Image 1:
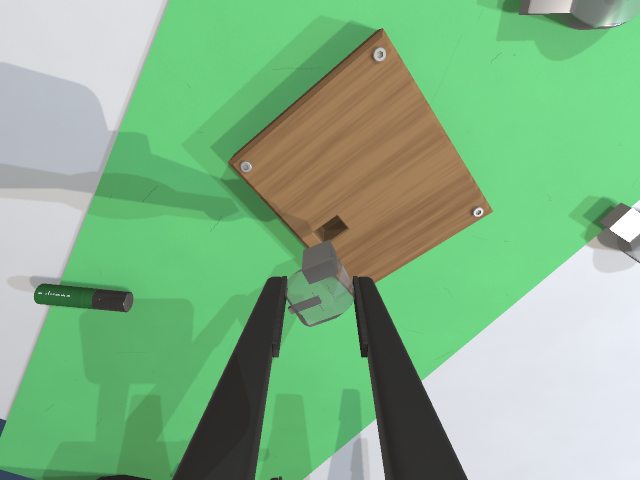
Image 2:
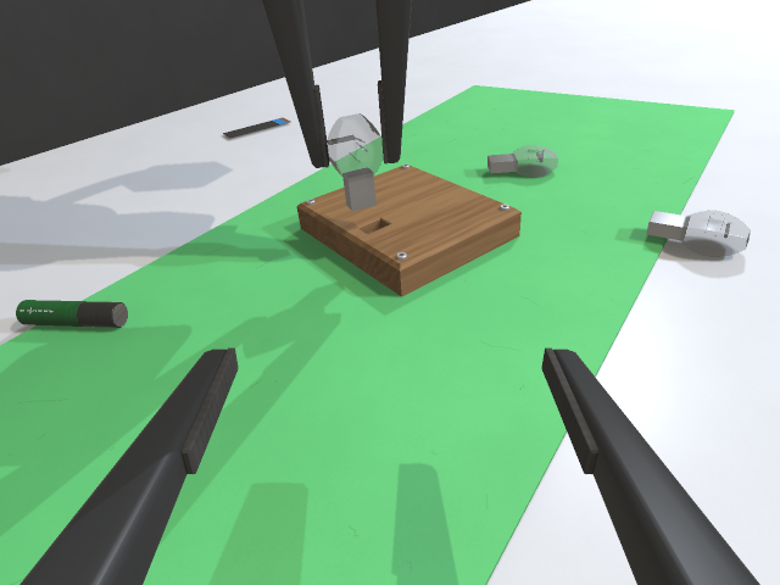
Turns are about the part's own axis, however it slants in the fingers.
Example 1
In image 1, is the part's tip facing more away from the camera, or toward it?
away

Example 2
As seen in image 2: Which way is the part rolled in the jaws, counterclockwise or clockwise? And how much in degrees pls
counterclockwise, 25°
